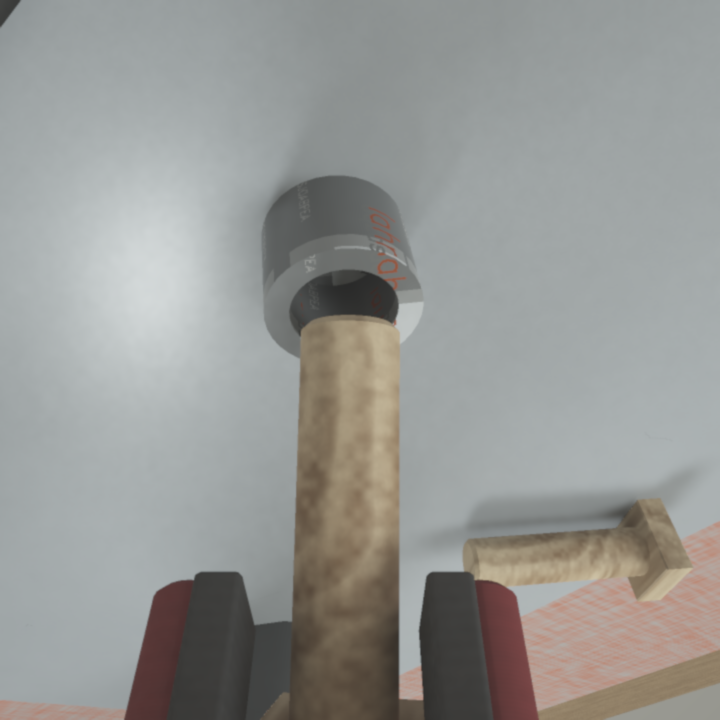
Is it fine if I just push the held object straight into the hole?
Not yet. Swing the held object's tail end 9 deg right and 30 deg closer to the camera, pivoting on its leading end. Shift the held object 2.7 mm farther from the camera. Then slide it straight in.
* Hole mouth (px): (344, 312)
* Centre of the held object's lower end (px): (350, 326)
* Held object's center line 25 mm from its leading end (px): (348, 474)
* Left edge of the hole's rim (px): (290, 320)
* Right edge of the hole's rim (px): (398, 303)
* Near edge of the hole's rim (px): (338, 270)
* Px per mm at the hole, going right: 5.5
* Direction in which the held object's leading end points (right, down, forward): [0.01, -0.98, 0.20]
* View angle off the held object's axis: 76 deg
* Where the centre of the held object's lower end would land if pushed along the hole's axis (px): (346, 300)
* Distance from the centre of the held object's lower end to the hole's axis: 2.8 mm
